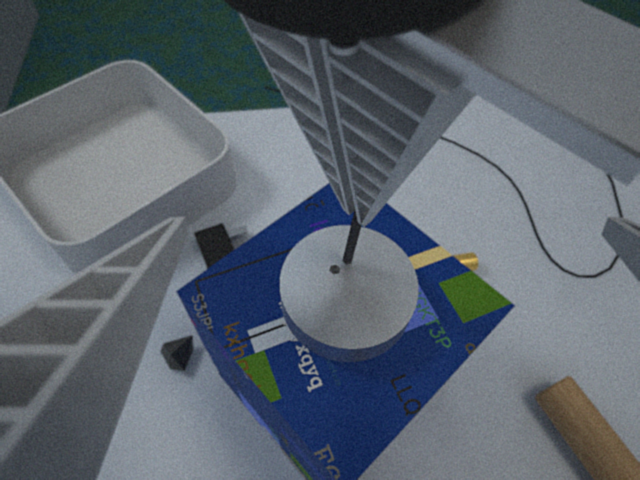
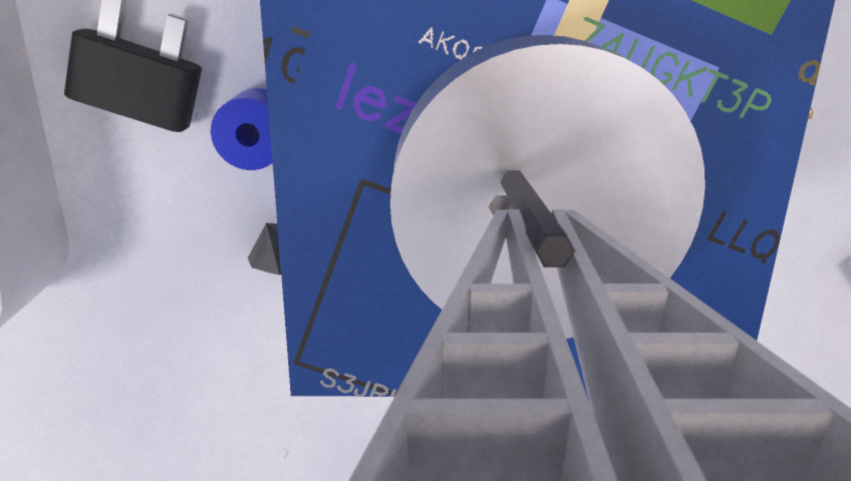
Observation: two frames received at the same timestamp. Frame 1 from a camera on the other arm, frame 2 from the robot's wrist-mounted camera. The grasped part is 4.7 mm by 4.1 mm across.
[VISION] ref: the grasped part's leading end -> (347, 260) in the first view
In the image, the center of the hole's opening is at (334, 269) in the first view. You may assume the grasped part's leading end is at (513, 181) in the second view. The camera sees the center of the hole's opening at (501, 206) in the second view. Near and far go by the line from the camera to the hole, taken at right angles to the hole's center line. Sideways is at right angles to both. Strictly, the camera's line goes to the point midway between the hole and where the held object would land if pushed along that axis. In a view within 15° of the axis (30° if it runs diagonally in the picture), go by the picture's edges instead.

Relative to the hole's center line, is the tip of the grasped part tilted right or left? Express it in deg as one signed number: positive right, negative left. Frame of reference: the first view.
-4
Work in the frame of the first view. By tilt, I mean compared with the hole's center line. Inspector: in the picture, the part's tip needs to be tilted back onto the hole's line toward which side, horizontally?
Right
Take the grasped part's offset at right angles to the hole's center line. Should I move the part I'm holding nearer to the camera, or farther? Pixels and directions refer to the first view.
I should move it nearer.
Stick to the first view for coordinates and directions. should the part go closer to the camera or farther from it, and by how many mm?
closer to the camera, 3.6 mm
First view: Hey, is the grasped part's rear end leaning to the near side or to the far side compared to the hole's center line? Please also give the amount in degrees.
Far side, 7 degrees
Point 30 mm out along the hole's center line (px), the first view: (339, 229)
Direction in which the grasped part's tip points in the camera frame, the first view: [-0.11, 0.63, 0.77]
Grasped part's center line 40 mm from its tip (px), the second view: (546, 237)
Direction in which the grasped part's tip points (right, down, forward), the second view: [0.02, -0.26, 0.97]
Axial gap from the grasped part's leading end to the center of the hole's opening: 2.6 mm
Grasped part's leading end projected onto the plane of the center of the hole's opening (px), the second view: (511, 177)
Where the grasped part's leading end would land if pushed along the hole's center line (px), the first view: (346, 263)
